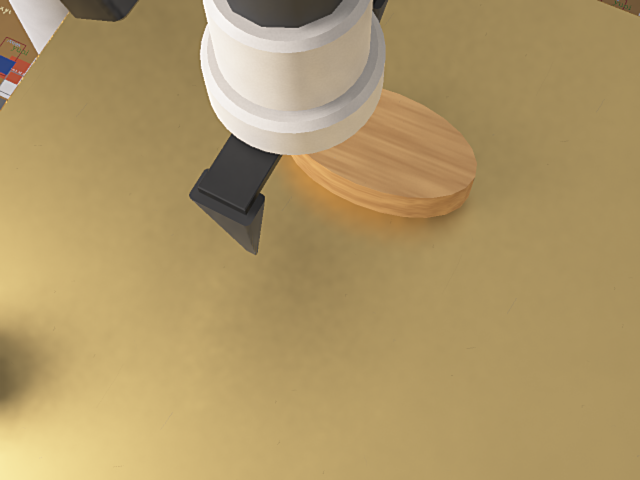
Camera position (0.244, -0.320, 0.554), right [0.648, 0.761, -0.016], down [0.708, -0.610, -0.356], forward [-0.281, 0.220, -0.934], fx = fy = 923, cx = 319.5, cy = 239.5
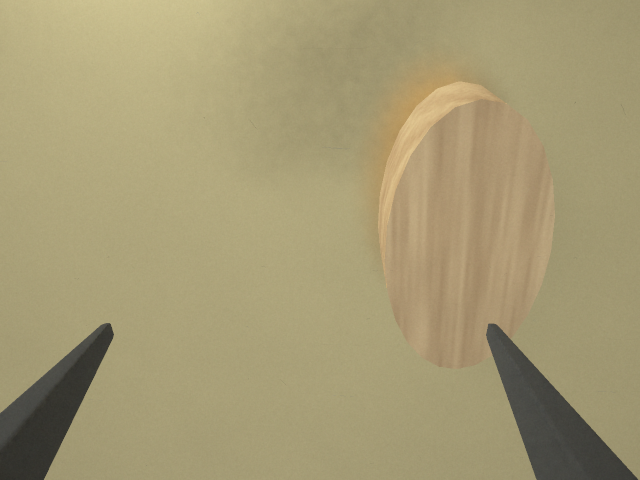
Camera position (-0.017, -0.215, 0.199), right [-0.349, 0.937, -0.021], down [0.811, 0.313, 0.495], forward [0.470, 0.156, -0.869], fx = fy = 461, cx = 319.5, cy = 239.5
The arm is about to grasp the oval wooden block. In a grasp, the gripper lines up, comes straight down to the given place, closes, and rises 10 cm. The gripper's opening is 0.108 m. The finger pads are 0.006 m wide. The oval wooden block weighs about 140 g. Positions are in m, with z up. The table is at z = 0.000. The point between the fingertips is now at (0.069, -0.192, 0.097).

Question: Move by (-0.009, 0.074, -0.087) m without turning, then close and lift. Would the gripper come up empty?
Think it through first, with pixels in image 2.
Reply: Open fingertips: (349, 236) and (582, 235)
Their height above the table: 0.009 m
Way in: clear.
The fingers overlap it by 0.023 m from their tips.
Width at the pads: 0.068 m
Once gripped, the pads press on it head-on.
Weight: about 140 g
Center of mass: (457, 237), 0.003 m horizontally from the middle of where it's gripped
The pads can hold that.
Answer: No.

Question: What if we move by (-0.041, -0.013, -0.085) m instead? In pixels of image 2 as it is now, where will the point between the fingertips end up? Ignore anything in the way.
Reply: (315, 106)

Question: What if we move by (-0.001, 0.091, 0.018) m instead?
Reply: (595, 459)

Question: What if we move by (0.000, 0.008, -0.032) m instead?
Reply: (324, 275)

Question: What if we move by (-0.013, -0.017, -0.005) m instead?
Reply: (257, 269)

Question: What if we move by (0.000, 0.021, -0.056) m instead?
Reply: (355, 251)

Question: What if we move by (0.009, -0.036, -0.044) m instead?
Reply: (204, 241)

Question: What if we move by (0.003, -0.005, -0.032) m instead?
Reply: (286, 270)
